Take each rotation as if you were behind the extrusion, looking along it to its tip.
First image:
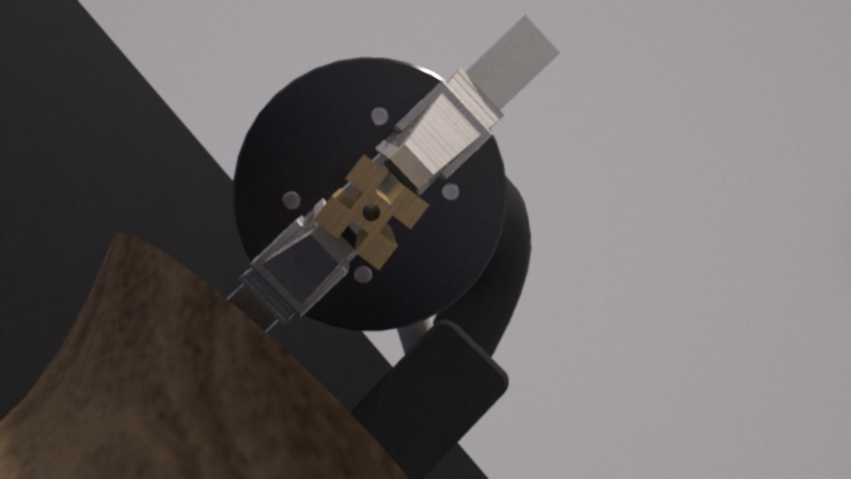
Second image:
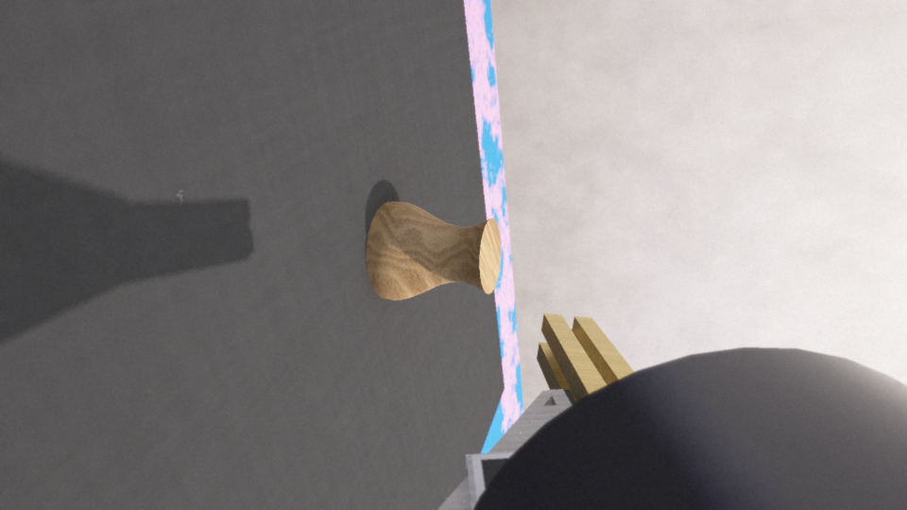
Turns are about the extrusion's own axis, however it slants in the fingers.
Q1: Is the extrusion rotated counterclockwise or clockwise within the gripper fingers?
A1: clockwise
